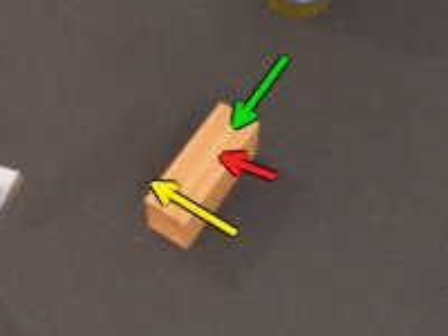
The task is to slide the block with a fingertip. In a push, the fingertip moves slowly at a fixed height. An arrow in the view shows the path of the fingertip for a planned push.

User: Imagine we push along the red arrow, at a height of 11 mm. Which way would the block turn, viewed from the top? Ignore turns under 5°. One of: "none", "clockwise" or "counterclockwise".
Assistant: counterclockwise
